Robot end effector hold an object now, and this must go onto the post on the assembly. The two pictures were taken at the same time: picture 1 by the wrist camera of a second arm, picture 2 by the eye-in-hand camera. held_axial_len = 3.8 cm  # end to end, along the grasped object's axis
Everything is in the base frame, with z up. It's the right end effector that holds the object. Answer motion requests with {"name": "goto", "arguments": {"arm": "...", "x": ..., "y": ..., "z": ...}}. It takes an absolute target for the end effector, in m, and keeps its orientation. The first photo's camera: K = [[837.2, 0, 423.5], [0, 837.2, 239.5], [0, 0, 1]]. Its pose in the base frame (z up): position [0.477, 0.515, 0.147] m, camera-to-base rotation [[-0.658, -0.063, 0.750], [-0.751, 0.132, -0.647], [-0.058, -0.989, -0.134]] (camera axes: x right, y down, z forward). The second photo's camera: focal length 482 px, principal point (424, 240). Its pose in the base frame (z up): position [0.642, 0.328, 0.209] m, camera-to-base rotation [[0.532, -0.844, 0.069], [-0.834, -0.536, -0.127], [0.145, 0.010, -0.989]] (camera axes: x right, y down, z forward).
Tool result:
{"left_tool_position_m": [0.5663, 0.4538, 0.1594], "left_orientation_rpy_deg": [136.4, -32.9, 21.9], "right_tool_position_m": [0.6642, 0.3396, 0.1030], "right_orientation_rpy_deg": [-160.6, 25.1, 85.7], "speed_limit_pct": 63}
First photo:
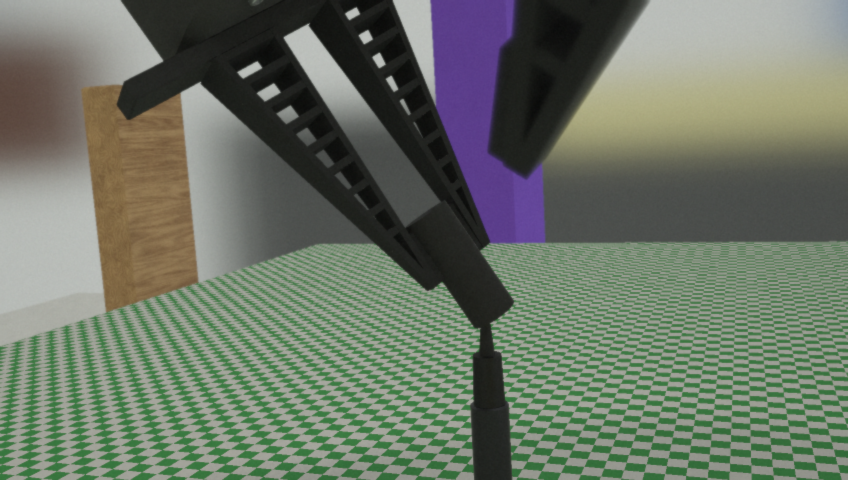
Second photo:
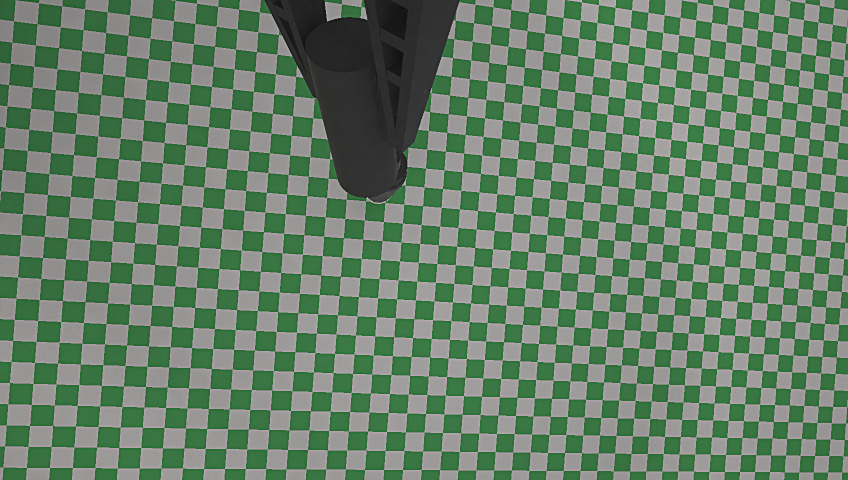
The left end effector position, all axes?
[0.5663, 0.4538, 0.1594]
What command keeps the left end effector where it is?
{"name": "goto", "arguments": {"arm": "left", "x": 0.5663, "y": 0.4538, "z": 0.1594}}
